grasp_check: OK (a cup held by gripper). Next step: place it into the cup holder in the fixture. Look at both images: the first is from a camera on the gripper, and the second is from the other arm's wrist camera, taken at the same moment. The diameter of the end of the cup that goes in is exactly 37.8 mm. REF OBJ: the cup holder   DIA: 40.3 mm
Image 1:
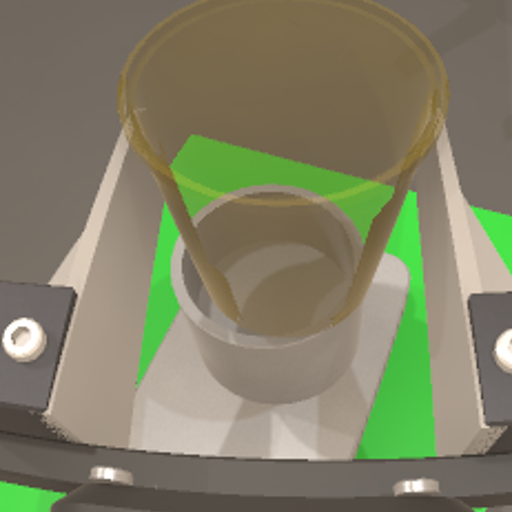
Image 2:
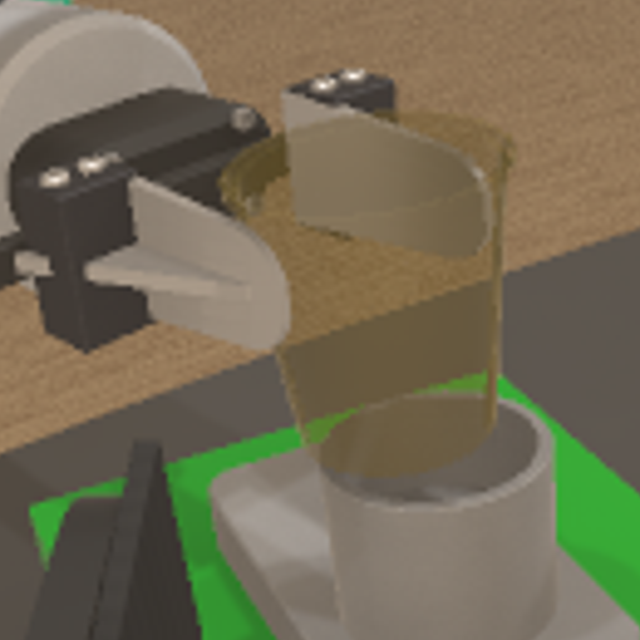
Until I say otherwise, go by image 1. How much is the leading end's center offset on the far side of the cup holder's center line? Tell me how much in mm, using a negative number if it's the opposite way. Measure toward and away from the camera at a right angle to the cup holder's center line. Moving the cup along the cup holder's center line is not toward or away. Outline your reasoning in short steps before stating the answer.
Image 1: leading end at (287, 260), cup holder at (267, 258)
Image 2: leading end at (398, 422), cup holder at (435, 445)
Let g be the gap along the axis, d the offset away from image 1's camera, and s the offset to the right in image 1
s ≈ 4.5 mm
In image 1 it looks -1.1 mm out along the axis: 0.55 g + 0.84 d - 0.02 s = -1.1
In image 2 it looks 4.9 mm out along the axis: 0.86 g - 0.32 d - 0.39 s = 4.9
Solving: g = 5.9 mm, d = -5.0 mm
Answer: -5.0
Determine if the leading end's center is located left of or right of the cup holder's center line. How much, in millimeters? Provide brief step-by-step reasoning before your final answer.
Leading end at (287, 260), cup holder at (267, 258)
Gap along the axis ≈ 5.9 mm
Pushed straight in, it lands at (289, 274)
Its miss has a component of 19.8 px right
Scale that way ≈ 4.36 px/mm
Offset = 19.8 / 4.36 = 4.5 mm
Answer: Right, 4.5 mm
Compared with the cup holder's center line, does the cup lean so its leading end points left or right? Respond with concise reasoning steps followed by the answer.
Leading end at (287, 260)
50 mm back along its center line: (283, 91)
If it were straight, that would be at (271, 90)
The difference has a component of 11.1 px right
At about 6.26 px/mm, that's 11.1 / 6.26 = 1.8 mm
Its rear end leans asin(1.8 / 50) = 2° that way, so its leading end points left
Answer: Left
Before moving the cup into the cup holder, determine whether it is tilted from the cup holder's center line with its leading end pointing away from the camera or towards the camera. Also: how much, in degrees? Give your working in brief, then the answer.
If it were straight, the cup would be seen about 33° from end-on
It's seen about 32° from end-on
Its rear end leans 33 - 32 = 1° towards the camera, so its leading end points away from the camera
Answer: Away, 1 deg
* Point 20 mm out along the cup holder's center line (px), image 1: (259, 206)
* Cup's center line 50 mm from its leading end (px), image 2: (369, 179)
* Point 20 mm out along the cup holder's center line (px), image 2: (428, 353)
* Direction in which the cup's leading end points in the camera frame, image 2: [0.04, 0.81, 0.59]
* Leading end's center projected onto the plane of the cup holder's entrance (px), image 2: (401, 449)
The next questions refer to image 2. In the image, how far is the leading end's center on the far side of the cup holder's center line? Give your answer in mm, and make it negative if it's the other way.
-0.3
